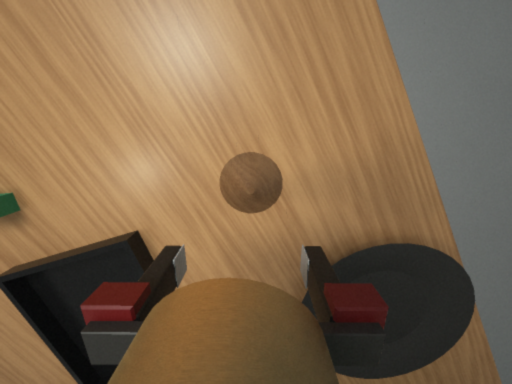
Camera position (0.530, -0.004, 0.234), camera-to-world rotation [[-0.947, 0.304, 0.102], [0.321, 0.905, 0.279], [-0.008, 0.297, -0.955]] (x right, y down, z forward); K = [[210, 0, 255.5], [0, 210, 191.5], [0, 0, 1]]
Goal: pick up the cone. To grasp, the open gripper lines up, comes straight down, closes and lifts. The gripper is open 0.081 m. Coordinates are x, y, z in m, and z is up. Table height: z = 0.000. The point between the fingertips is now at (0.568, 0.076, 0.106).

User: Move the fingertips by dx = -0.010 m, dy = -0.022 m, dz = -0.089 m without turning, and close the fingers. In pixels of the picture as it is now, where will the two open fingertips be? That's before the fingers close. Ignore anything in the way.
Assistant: (212, 189) and (288, 189)

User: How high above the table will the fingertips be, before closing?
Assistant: 0.017 m

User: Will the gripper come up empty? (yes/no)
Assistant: yes

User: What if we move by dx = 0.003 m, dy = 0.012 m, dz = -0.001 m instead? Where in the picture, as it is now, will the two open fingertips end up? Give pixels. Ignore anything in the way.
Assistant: (189, 271) and (301, 271)

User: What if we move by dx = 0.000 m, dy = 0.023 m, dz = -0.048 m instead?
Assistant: (212, 247) and (297, 247)
